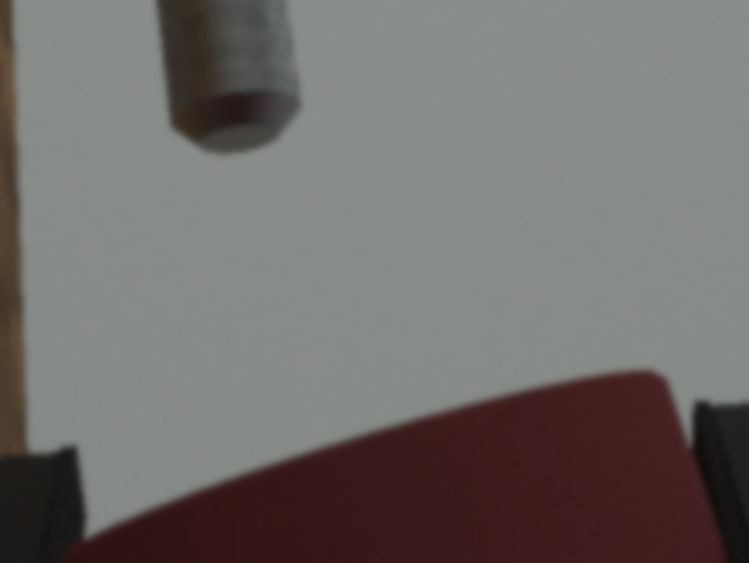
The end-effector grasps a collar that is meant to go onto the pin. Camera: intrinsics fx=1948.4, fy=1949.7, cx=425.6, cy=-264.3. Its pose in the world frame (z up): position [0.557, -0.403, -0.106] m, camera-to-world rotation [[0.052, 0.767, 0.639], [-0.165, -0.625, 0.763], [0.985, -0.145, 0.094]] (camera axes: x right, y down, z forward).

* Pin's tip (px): (239, 139)
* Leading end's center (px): (368, 468)
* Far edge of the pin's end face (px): (242, 152)
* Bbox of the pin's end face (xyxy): [199, 125, 279, 153]
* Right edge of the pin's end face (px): (279, 133)
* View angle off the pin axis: 71 degrees
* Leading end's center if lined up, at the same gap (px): (284, 483)
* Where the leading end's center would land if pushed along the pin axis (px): (316, 126)
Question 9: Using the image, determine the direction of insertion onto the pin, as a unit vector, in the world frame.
[-0.36, 0.93, 0.00]
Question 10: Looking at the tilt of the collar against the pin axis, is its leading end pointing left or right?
Left
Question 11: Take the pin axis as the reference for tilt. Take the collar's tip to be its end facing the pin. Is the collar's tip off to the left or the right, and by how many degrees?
The left, 6°
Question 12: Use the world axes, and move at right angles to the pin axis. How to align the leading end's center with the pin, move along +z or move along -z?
-z
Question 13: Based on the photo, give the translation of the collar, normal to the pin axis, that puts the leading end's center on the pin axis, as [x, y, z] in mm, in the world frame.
[0.1, 0.0, -3.8]
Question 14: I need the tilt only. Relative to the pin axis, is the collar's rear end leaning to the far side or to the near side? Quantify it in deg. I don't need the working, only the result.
4 degrees to the far side
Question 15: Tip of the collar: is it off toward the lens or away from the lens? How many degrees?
Toward the lens, 4°
